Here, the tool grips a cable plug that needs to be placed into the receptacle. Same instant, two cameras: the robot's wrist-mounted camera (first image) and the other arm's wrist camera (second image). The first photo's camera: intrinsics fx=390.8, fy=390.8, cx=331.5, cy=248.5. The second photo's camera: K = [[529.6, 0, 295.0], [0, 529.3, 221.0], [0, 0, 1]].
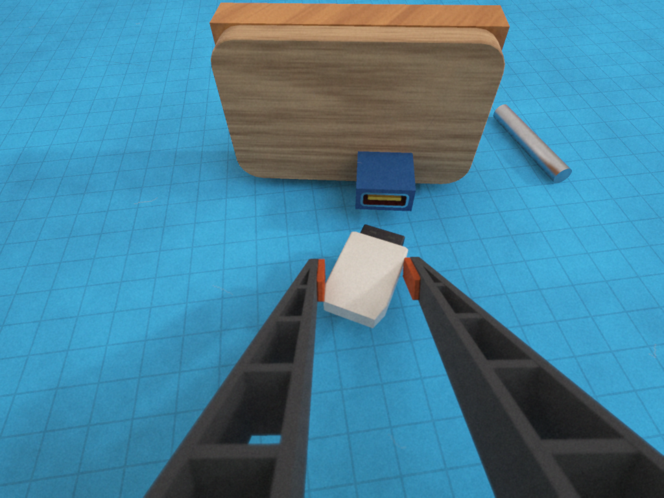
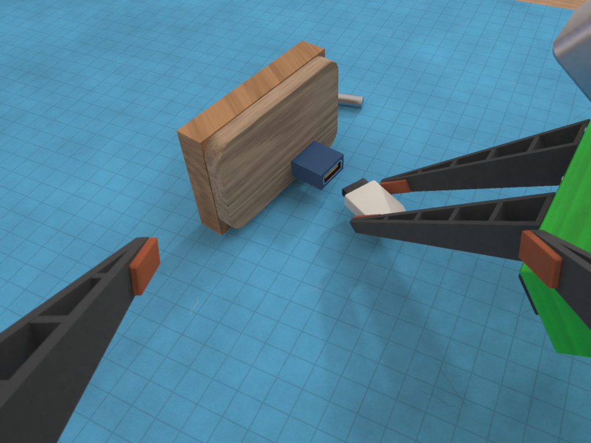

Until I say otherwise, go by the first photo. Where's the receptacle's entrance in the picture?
(384, 200)
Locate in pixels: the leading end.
(383, 233)
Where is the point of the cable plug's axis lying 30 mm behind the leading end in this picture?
(356, 296)
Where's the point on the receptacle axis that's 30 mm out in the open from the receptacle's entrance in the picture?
(385, 260)
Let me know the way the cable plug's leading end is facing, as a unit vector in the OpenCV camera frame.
[0.39, -0.74, 0.55]
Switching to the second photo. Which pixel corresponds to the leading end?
(352, 186)
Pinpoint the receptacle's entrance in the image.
(332, 172)
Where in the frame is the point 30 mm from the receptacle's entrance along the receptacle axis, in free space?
(375, 192)
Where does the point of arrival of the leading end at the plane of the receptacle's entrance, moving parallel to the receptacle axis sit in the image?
(332, 176)
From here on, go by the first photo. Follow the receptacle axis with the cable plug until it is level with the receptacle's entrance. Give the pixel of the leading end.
(383, 205)
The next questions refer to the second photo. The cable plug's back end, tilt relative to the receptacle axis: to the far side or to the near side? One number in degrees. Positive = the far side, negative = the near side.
-13
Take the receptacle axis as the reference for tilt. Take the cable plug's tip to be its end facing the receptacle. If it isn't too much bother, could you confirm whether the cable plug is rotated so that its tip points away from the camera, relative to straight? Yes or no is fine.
Yes
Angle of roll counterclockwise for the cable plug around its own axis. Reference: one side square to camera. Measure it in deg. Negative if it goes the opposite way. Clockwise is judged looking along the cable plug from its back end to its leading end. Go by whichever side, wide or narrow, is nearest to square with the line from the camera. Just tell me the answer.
-33
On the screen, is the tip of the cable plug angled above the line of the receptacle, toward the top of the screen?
Yes
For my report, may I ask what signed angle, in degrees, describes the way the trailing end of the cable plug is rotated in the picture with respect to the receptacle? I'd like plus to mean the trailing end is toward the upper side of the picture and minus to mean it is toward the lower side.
-14°
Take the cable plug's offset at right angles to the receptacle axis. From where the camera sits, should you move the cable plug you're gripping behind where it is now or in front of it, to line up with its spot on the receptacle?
In front
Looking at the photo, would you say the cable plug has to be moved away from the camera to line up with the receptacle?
No
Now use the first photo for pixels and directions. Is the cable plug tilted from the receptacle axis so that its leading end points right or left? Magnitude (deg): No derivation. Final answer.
Right, 19°
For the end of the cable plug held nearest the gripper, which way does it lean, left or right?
left
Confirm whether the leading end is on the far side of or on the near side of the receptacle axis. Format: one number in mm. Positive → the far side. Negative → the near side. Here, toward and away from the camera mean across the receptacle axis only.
3.3
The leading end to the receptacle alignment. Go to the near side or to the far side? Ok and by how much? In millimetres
Near side, 3.3 mm
